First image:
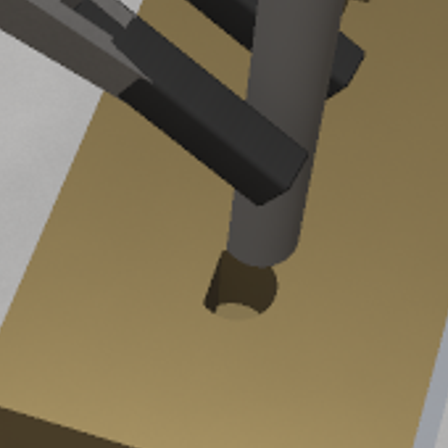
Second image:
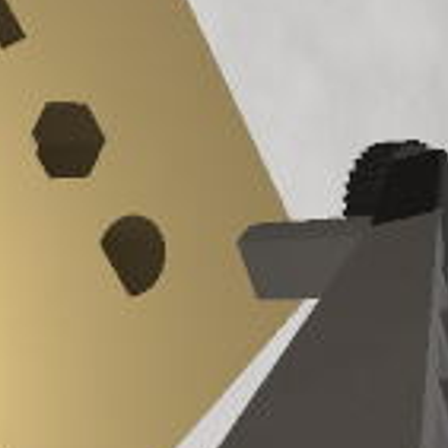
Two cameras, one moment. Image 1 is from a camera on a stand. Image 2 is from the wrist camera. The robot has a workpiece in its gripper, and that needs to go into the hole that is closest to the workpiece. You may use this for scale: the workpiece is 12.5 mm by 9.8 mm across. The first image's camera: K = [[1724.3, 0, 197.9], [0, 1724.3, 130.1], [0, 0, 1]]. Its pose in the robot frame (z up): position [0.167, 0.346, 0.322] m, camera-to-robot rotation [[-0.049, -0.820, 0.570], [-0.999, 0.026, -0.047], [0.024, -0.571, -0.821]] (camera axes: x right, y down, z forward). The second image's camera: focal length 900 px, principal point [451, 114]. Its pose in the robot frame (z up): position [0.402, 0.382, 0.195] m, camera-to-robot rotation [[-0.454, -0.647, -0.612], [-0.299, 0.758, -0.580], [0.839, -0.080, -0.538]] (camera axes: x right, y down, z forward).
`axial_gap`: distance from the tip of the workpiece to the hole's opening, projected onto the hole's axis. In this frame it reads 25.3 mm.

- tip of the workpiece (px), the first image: [260, 233]
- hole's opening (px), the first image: [236, 284]
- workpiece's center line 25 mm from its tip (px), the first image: [274, 143]
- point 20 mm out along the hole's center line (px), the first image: [241, 223]
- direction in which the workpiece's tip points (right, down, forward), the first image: [-0.05, 0.58, 0.81]
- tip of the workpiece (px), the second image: [260, 261]
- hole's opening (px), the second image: [132, 255]
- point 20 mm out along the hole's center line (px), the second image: [212, 255]
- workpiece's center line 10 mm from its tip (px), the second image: [306, 259]
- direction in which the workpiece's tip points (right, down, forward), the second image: [-0.84, 0.11, 0.53]
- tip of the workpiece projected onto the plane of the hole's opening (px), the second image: [159, 260]
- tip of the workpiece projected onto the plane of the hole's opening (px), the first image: [252, 310]

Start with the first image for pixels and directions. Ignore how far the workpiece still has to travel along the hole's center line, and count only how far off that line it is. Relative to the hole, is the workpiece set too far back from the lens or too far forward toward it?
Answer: Too far forward toward the lens, 5 mm.

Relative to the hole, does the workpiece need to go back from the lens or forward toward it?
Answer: Back from the lens, 5 mm.

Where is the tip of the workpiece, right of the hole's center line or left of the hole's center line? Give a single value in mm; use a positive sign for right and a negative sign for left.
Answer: 3

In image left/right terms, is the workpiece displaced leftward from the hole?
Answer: No

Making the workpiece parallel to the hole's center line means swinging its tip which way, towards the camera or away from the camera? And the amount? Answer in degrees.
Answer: 1° away

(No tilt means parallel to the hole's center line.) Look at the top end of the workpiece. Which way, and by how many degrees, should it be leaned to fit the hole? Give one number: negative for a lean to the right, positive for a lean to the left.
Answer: +2°

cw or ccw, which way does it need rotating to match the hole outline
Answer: ccw

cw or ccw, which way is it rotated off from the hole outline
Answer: cw

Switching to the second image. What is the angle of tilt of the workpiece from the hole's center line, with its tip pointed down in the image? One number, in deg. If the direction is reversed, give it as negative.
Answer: 2
